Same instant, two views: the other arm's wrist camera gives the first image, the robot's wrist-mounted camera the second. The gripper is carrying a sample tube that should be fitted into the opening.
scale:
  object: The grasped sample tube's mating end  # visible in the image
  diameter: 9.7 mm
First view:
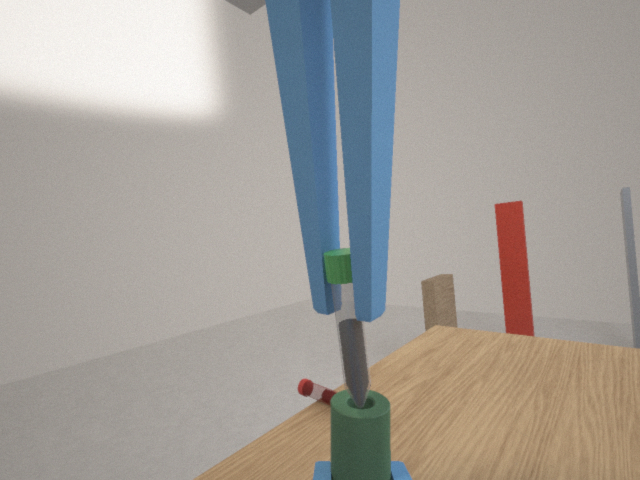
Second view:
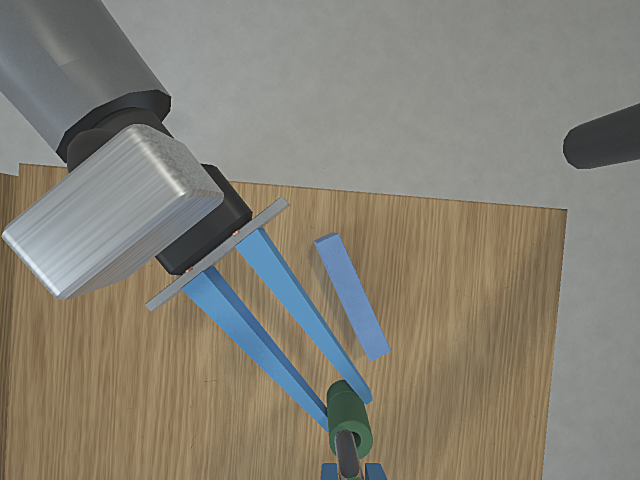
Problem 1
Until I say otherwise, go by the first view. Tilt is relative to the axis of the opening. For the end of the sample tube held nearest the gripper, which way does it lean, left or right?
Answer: left
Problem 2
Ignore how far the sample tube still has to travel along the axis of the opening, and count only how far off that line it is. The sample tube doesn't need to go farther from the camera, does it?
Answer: Yes, it does.
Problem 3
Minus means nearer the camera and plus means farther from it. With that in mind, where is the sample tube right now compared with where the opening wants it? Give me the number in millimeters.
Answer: -9.2 mm
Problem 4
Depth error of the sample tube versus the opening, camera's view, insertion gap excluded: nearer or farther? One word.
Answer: nearer
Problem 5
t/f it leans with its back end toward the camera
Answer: true
